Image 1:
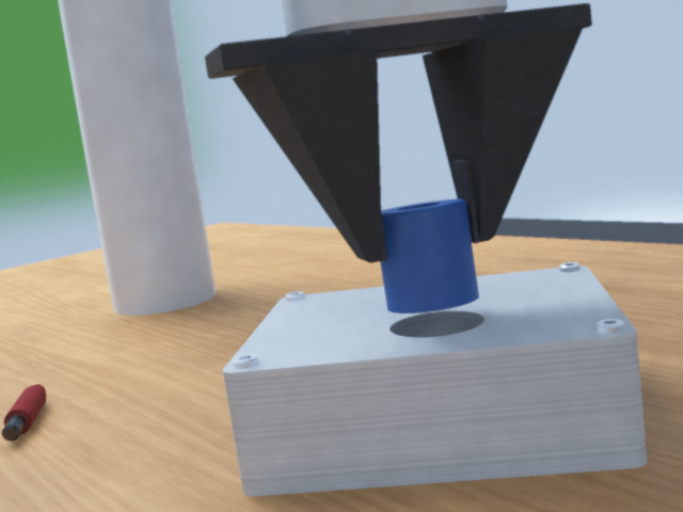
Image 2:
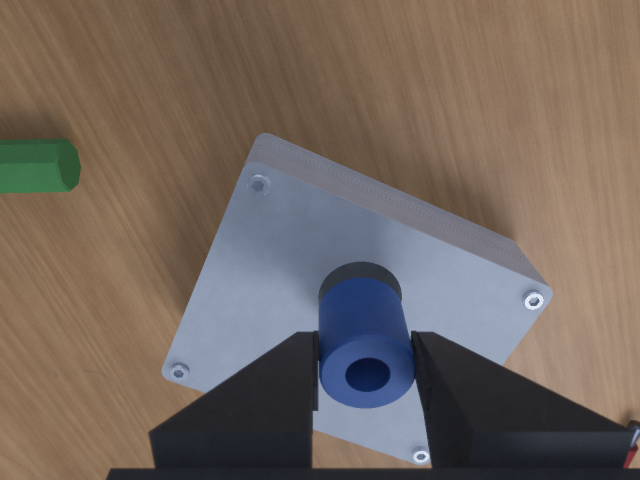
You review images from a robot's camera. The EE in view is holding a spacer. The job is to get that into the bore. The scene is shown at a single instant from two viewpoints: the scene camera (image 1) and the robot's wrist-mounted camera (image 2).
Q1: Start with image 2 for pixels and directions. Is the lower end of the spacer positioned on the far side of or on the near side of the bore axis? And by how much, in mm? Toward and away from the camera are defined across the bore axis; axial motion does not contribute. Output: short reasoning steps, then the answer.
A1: Image 2: leading end at (360, 312), bore at (360, 298)
Image 1: leading end at (433, 302), bore at (436, 323)
Let g be the gap along the axis, d the offset away from image 2's camera, and s the offset to the right in image 2
s ≈ -0.5 mm
In image 2 it looks 4.1 mm out along the axis: 0.53 g + 0.85 d = 4.1
In image 1 it looks 5.6 mm out along the axis: 0.97 g + 0.23 d - 0.13 s = 5.6
Solving: g = 5.4 mm, d = 1.5 mm
Final answer: far side, 1.5 mm
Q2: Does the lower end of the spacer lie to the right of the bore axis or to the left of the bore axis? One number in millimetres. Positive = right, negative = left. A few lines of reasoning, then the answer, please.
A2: Leading end at (360, 312), bore at (360, 298)
Gap along the axis ≈ 5.4 mm
Pushed straight in, it lands at (359, 303)
Its miss has a component of 1.6 px left
Scale that way ≈ 3.34 px/mm
Offset = 1.6 / 3.34 = 0.5 mm
Final answer: -0.5
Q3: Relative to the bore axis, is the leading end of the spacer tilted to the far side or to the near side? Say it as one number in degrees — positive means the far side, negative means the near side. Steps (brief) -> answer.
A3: If it were straight, the spacer would be seen about 33° from end-on
It's seen about 37° from end-on
Its rear end leans 37 - 33 = 4° to the far side, so its leading end points to the near side
Final answer: -4
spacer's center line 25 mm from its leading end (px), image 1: (419, 209)
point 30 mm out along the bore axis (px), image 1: (423, 211)
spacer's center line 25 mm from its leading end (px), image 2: (367, 372)
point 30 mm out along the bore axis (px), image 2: (368, 362)
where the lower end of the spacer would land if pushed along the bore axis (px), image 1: (435, 322)
